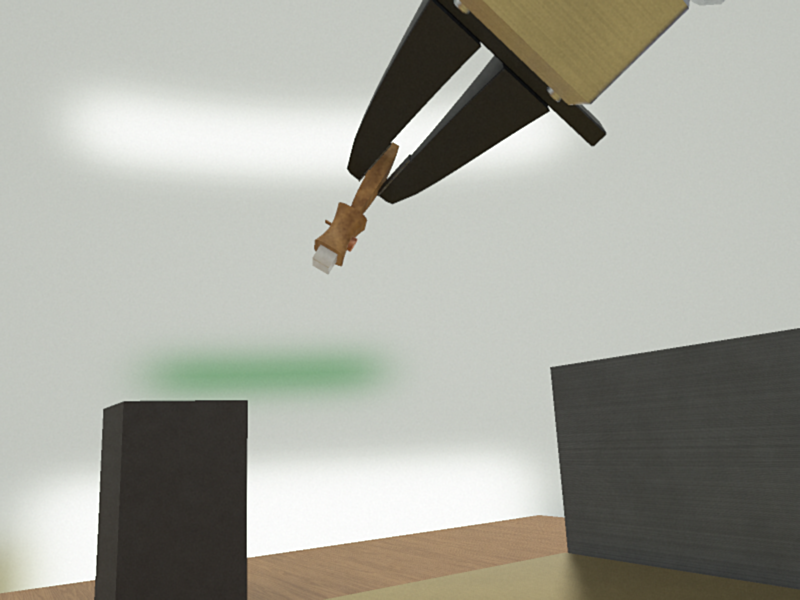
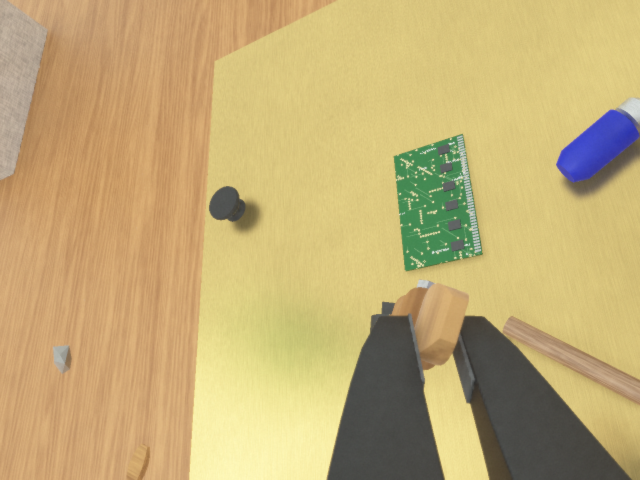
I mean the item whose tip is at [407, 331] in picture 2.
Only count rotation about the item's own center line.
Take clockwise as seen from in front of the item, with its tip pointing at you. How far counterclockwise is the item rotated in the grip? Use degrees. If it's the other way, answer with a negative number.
20
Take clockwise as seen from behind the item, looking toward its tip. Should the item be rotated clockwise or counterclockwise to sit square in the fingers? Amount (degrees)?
Counterclockwise, 20°
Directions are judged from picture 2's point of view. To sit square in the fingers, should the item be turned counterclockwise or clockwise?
Counterclockwise
